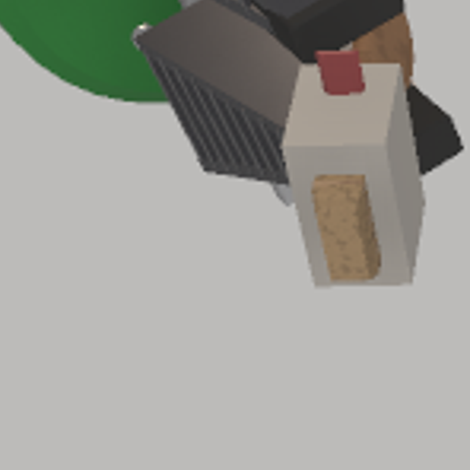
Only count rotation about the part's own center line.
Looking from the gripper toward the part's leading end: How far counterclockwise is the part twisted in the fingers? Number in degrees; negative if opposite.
+11
